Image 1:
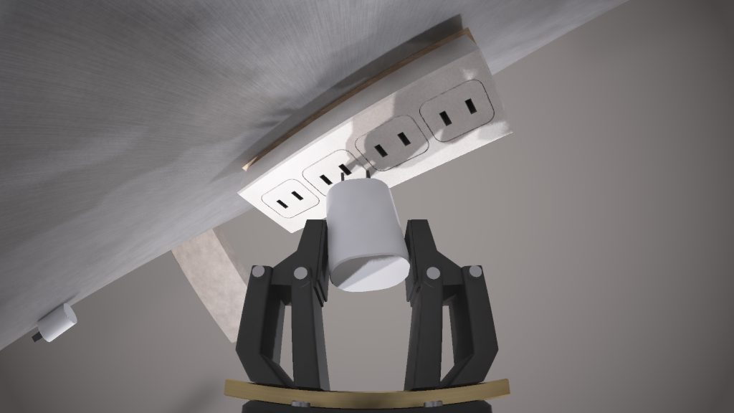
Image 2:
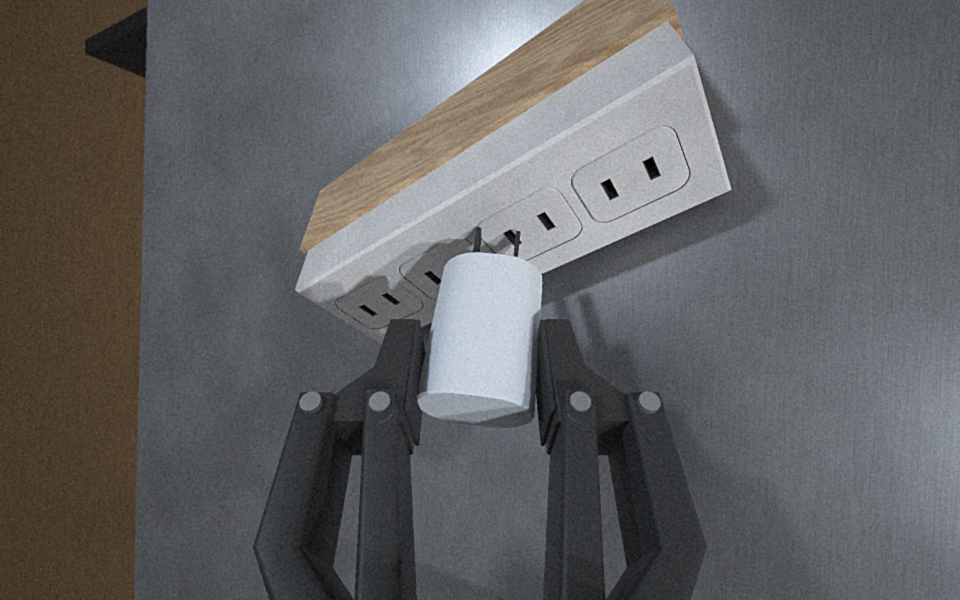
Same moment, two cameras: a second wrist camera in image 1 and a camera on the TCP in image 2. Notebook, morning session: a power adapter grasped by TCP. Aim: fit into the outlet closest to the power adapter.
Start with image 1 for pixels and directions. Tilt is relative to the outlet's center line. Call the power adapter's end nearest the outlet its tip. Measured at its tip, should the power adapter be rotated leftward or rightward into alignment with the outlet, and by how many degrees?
Rightward, 7°

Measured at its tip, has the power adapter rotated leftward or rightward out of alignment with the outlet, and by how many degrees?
Leftward, 7°

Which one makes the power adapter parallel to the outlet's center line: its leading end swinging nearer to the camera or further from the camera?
nearer

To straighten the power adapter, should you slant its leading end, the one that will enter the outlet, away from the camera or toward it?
toward

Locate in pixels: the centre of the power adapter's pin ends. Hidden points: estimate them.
(354, 175)

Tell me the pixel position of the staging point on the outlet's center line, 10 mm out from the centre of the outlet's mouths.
(333, 188)

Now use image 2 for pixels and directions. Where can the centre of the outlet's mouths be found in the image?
(529, 230)

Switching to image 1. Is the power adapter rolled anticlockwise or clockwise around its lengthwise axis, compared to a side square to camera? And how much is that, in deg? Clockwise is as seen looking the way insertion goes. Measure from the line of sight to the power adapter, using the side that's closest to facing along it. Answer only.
clockwise, 5 degrees

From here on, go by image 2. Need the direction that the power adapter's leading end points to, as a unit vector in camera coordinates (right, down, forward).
[0.13, -0.83, 0.54]

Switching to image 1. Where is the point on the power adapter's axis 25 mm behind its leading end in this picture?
(360, 209)

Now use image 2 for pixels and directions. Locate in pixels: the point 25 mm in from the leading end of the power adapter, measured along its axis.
(489, 297)

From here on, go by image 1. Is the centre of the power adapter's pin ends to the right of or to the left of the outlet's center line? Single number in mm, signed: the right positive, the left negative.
+10

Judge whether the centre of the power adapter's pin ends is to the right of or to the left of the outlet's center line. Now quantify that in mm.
right, 10 mm

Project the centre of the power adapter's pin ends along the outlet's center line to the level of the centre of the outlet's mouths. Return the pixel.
(355, 174)

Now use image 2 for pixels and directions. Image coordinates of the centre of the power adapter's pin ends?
(498, 234)

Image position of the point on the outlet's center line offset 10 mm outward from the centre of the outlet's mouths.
(531, 251)

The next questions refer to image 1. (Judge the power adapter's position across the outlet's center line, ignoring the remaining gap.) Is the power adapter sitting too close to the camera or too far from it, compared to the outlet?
Too close

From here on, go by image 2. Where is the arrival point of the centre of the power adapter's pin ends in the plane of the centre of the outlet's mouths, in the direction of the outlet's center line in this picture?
(498, 231)

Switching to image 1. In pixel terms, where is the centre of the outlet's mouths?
(335, 174)

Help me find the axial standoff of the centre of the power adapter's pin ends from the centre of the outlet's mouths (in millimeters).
1 mm

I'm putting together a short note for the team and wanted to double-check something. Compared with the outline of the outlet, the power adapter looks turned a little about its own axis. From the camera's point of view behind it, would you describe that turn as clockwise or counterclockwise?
Clockwise

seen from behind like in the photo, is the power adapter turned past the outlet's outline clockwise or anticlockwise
clockwise

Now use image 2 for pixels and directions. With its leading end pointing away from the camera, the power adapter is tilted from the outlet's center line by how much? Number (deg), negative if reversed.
-5

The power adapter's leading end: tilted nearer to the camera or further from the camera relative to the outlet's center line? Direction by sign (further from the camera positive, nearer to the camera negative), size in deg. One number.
-5
